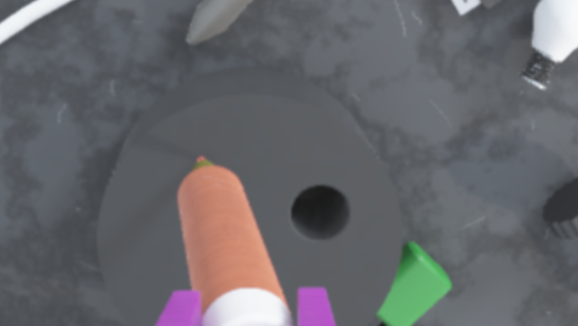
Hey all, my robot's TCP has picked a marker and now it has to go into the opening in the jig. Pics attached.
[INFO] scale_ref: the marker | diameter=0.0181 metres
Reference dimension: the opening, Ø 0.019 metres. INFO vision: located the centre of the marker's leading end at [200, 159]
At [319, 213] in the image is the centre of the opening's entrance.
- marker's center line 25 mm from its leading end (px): [207, 184]
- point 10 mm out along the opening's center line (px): [323, 224]
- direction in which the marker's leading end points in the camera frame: [-0.18, -0.30, 0.94]
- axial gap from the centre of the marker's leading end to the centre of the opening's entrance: 0.2 mm
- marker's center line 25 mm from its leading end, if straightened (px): [198, 184]
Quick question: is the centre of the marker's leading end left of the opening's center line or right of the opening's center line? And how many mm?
35.2 mm left
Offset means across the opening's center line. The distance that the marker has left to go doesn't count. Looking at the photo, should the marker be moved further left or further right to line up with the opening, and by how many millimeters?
Further right, 35.2 mm
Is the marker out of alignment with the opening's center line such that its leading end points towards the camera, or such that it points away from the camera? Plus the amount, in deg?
1.0° towards
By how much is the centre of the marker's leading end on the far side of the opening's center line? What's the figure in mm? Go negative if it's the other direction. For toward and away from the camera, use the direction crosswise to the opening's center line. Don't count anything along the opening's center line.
-23.3
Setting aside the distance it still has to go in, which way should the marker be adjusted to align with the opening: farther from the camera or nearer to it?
Farther
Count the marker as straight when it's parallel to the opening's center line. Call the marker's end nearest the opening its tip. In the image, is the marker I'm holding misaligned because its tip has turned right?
No
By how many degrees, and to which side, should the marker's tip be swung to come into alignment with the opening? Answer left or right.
5.5 degrees, right
